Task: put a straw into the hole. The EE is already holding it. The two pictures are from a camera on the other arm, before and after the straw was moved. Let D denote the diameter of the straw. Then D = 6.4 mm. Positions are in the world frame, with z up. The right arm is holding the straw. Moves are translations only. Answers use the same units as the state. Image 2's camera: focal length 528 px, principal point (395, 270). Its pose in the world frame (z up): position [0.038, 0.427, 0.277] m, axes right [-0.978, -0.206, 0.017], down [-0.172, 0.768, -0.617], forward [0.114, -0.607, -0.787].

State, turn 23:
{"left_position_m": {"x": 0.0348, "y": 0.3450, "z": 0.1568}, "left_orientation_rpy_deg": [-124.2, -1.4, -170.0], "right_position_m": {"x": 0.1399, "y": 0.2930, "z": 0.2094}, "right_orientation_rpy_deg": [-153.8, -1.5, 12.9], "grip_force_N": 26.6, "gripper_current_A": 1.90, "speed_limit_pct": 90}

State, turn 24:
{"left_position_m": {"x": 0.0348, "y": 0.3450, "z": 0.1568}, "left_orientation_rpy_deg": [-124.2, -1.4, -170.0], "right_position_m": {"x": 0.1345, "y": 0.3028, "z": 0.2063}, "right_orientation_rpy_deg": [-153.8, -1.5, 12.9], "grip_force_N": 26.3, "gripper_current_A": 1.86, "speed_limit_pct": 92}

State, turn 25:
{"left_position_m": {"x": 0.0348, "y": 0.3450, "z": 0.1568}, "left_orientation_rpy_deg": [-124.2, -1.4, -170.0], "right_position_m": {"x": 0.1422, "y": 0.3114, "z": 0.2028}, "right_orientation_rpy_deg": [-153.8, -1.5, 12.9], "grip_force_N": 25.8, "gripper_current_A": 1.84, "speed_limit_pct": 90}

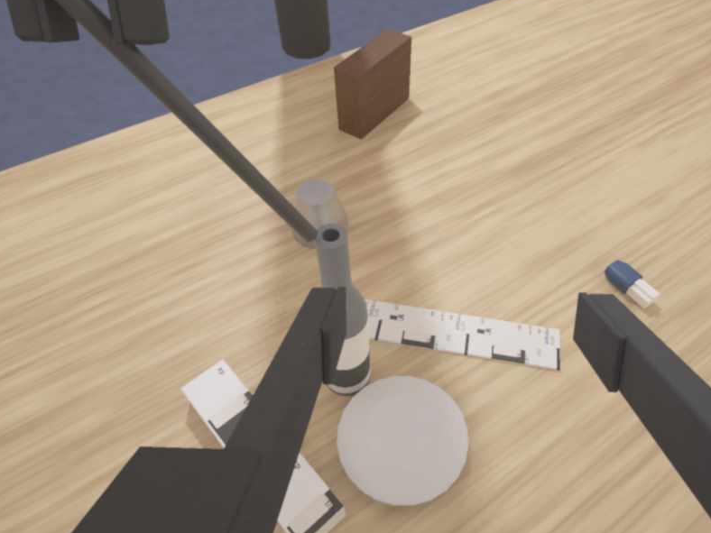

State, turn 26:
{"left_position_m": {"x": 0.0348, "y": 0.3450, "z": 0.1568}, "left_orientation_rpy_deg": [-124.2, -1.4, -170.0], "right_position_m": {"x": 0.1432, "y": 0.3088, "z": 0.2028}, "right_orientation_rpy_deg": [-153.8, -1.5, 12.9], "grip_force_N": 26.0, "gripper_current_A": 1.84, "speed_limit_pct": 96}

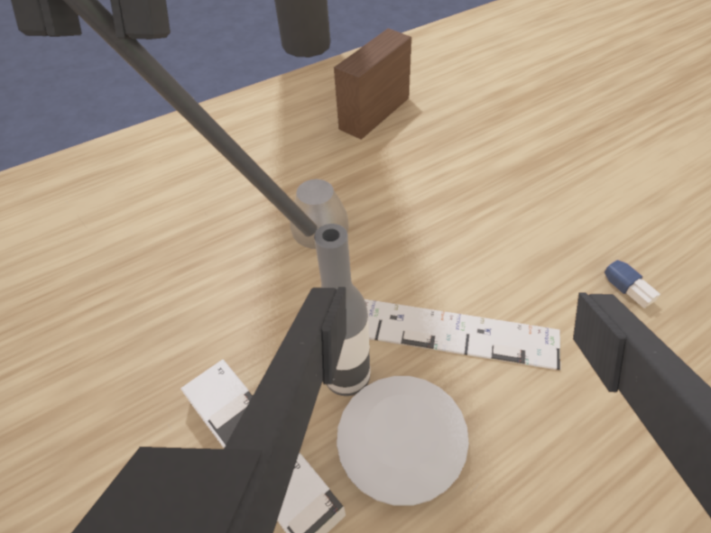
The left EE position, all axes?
{"x": 0.0348, "y": 0.3450, "z": 0.1568}
